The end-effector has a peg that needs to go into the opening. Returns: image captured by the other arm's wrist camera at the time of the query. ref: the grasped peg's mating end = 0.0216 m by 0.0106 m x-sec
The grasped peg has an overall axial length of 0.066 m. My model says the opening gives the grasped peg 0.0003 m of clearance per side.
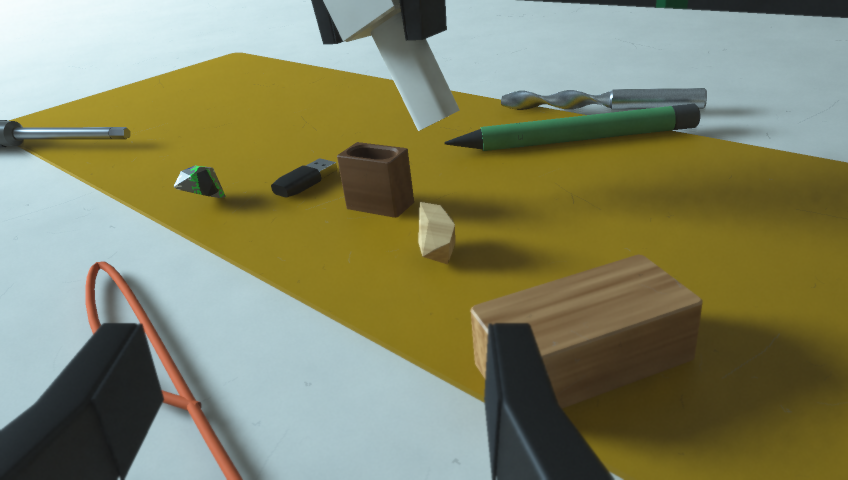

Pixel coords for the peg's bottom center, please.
(438, 120)
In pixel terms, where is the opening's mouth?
(372, 151)
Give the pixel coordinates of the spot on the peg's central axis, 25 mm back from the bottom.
(412, 66)
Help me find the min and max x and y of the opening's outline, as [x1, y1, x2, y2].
[348, 145, 396, 158]
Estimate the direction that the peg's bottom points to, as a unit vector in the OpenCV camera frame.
[0.44, 0.88, 0.16]
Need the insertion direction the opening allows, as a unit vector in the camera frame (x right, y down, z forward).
[0.10, 0.86, 0.51]
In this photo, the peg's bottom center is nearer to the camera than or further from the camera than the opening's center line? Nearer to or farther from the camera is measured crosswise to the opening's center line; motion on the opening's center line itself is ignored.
further
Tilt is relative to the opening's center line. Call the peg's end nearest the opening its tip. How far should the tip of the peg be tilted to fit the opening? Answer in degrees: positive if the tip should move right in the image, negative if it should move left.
-19.4°
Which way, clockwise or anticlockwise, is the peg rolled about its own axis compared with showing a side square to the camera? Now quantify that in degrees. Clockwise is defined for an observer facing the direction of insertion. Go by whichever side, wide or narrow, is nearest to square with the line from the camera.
35.2° clockwise
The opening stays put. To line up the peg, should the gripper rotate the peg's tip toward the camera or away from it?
Rotate the tip 21.3° away from the camera.
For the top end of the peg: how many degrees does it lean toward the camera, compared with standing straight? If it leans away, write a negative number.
-21.3°
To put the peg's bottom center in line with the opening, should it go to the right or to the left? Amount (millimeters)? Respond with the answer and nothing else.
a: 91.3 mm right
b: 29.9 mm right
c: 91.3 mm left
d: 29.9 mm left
d
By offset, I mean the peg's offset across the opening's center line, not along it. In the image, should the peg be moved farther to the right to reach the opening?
No
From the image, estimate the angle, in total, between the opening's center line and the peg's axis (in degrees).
28.5
